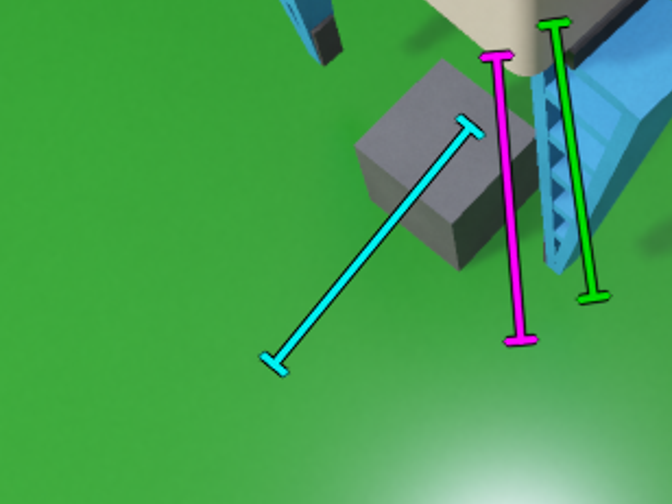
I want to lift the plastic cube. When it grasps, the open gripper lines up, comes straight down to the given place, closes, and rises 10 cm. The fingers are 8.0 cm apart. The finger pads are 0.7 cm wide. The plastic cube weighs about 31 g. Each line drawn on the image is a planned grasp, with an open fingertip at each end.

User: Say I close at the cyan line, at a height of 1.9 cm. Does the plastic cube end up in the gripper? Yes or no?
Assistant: No
